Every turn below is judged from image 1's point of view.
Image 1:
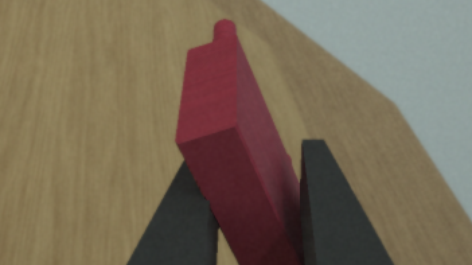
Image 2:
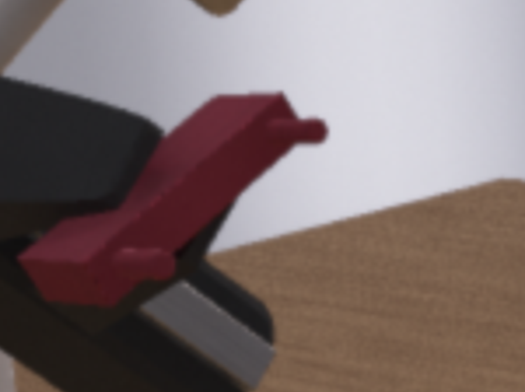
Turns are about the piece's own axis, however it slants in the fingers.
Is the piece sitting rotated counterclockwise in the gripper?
yes
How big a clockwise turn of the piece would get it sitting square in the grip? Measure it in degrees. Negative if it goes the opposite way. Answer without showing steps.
19
